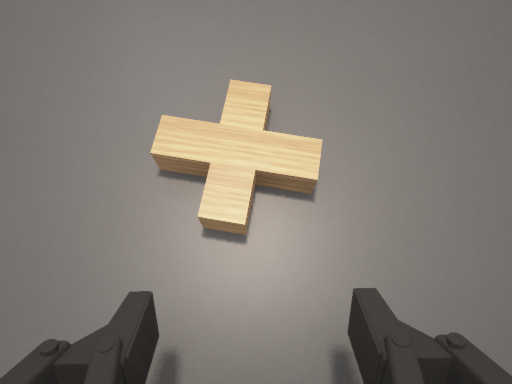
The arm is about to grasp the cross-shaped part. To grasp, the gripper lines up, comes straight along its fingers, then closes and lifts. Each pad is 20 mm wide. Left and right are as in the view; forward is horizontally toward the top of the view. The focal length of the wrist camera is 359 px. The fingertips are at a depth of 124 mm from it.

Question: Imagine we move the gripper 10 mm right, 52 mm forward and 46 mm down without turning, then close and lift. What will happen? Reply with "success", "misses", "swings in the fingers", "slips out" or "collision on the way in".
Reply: collision on the way in

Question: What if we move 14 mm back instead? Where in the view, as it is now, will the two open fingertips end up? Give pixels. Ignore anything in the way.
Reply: (152, 358) and (353, 355)

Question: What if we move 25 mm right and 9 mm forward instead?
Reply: (230, 287) and (418, 285)

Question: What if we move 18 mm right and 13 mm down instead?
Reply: (211, 315) and (388, 312)
